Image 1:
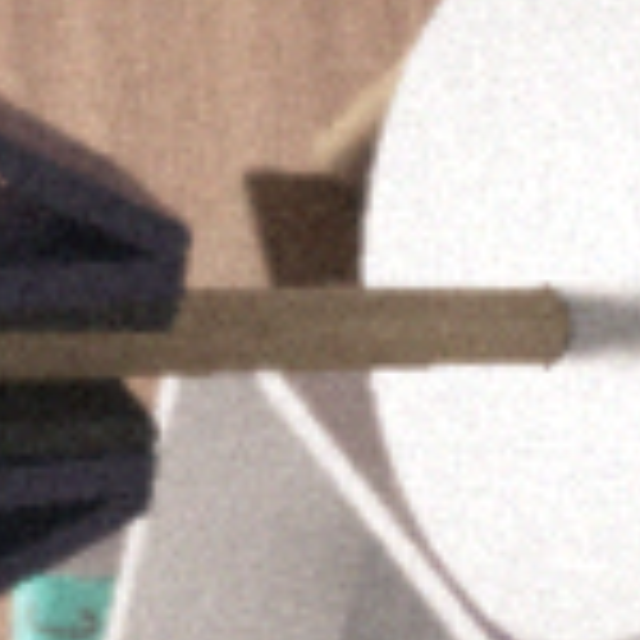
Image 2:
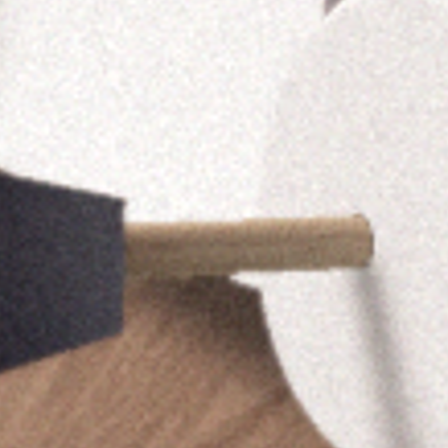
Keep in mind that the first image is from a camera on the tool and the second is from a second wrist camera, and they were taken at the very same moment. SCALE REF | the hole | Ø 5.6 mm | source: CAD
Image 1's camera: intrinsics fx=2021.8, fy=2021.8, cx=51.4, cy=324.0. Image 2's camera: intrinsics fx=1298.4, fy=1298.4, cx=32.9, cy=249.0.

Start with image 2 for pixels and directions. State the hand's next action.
It's lined up and straight, so push it straight in.
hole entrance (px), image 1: (545, 325)
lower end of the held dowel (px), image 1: (543, 325)
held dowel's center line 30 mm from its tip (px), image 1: (107, 333)
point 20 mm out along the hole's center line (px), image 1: (263, 331)
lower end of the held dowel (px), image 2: (356, 242)
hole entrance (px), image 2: (357, 241)
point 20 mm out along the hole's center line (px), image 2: (172, 248)
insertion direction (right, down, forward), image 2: [0.94, -0.03, 0.33]
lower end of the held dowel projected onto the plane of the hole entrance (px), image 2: (358, 242)
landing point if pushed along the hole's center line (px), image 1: (545, 325)
